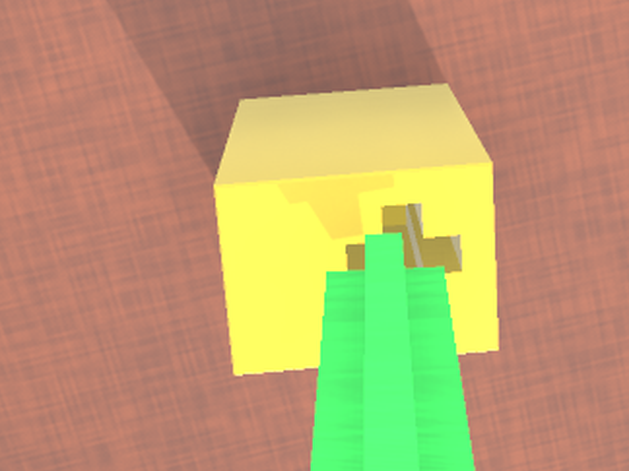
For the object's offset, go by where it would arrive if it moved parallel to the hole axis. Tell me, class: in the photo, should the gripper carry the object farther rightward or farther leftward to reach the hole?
It should carry it farther rightward.
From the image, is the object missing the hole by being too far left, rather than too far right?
Yes
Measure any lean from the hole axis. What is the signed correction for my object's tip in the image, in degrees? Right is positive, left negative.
-4.6°
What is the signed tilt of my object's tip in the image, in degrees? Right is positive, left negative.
4.6°
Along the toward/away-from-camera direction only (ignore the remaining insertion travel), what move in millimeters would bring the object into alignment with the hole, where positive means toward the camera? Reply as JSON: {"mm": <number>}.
{"mm": -2}
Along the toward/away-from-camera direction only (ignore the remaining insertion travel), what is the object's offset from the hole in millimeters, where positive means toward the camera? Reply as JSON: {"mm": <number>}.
{"mm": 2}
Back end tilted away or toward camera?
away
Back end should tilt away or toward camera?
toward
